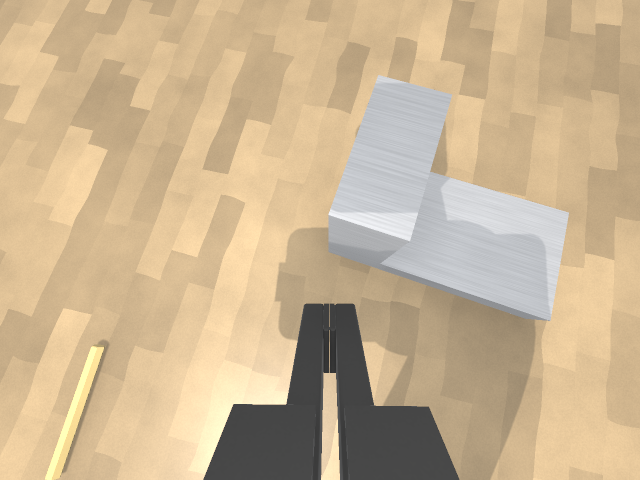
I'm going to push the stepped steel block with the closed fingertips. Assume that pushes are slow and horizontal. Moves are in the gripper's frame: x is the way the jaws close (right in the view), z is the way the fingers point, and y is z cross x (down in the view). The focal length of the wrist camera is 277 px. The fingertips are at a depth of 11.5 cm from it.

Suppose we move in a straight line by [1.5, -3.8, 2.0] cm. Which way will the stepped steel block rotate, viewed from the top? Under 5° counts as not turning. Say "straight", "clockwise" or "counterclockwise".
clockwise
